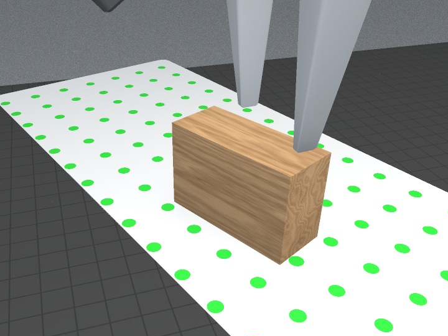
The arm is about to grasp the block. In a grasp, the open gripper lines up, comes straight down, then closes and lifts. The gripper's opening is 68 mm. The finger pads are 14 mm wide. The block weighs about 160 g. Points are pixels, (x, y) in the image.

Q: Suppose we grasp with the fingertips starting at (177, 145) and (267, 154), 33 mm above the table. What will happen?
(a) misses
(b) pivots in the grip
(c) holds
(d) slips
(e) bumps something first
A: d
